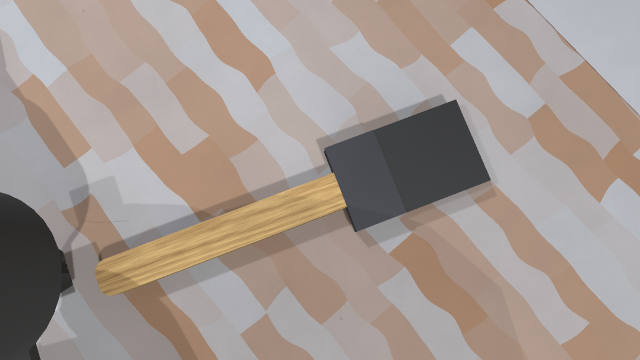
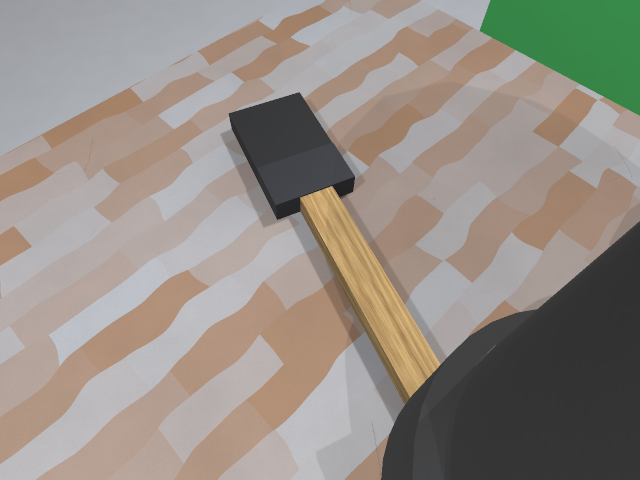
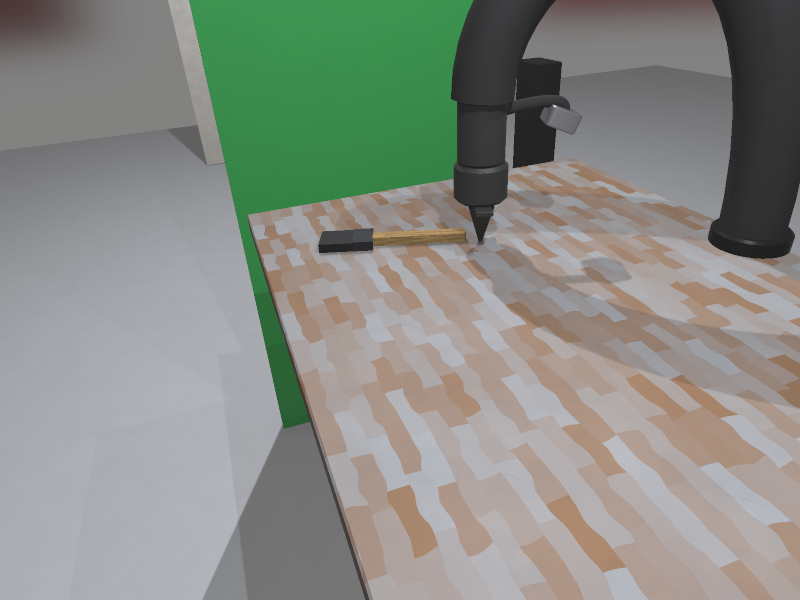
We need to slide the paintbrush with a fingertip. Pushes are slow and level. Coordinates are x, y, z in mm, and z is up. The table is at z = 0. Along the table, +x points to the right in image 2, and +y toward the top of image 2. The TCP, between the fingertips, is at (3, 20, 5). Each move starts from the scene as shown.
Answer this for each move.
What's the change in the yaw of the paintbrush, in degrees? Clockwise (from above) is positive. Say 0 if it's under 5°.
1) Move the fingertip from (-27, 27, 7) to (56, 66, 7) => -17
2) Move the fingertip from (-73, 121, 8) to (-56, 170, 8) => 7
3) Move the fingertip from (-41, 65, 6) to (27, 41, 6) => -11
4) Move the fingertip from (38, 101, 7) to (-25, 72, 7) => 16
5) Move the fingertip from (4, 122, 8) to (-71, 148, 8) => 25
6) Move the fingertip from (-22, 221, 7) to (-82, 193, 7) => -21
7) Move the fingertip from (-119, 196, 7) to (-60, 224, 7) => 21
